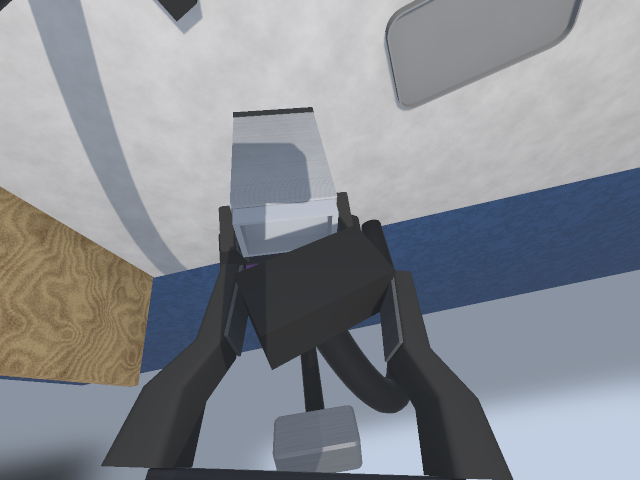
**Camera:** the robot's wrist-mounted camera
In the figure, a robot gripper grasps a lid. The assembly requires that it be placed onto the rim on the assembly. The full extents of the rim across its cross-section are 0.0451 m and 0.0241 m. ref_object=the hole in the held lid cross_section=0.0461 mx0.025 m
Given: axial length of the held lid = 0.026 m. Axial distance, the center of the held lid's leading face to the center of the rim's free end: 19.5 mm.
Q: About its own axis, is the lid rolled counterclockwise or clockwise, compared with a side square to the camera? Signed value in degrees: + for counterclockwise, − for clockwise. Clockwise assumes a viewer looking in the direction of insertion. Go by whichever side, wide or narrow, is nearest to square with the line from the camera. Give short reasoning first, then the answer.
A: Across its leading end, its midline runs from [241, 296] to [351, 247]
Square to the camera, that would run from [246, 304] to [351, 238]
So it's rolled about 16° clockwise
So: -16

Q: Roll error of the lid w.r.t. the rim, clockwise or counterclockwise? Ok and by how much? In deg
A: Clockwise, 1 deg

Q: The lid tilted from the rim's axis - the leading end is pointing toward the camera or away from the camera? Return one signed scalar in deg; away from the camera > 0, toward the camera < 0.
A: 2

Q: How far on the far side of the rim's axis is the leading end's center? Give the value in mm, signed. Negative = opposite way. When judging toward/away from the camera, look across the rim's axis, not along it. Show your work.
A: Leading end at [300, 270], rim at [288, 236]
Gap along the axis ≈ 19.5 mm
Pushed straight on, it lands at [295, 234]
Its miss has a component of 0.6 px toward the camera
Scale that way ≈ 1.4 px/mm
Offset = 0.6 / 1.4 = 0.4 mm
So: -0.4

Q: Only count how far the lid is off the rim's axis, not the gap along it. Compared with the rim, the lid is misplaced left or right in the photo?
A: Right

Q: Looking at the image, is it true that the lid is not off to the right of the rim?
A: No

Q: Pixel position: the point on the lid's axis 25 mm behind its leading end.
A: [330, 319]

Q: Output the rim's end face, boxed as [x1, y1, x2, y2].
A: [232, 212, 338, 257]

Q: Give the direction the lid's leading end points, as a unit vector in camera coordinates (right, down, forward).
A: [-0.49, -0.66, 0.58]

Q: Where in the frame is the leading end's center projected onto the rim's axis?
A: [292, 272]
